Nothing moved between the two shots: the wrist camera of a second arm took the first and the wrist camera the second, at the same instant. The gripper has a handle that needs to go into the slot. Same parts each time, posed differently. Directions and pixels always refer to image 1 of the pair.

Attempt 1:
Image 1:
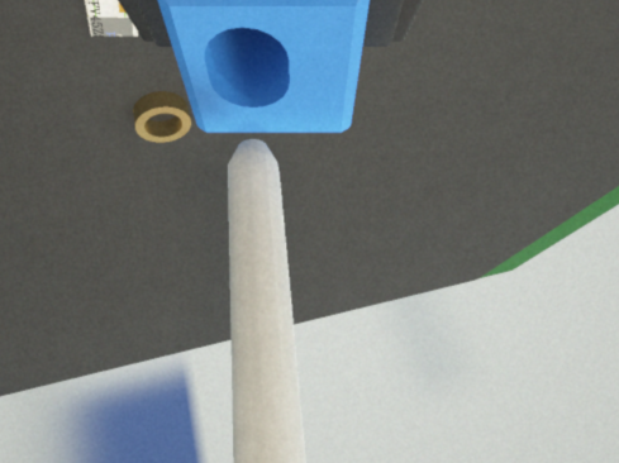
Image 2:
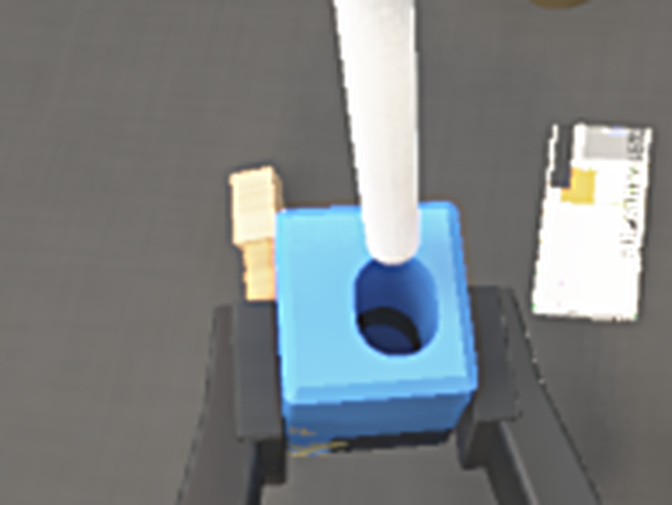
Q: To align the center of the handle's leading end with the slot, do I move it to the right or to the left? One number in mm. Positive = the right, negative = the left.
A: -1.7

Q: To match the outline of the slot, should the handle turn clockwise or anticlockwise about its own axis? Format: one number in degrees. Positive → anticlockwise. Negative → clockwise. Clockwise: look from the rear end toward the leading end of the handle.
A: -2

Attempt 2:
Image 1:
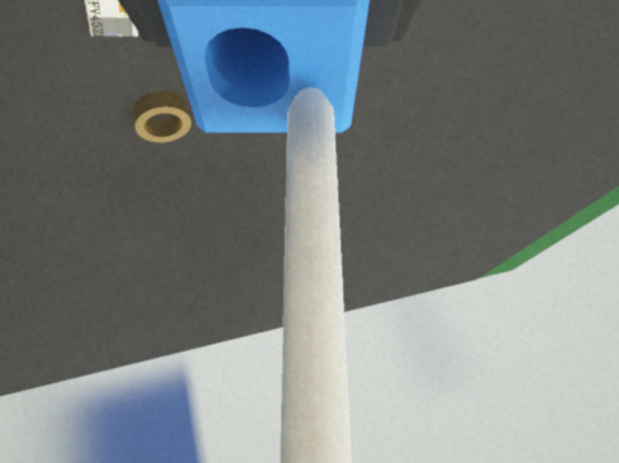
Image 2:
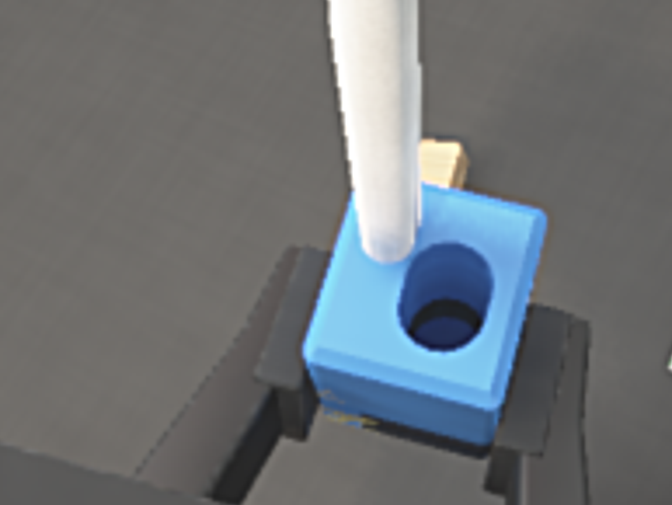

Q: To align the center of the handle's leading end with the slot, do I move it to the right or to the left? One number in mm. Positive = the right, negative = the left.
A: -10.0

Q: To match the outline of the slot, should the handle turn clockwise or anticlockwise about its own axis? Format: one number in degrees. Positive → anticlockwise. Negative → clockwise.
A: -1
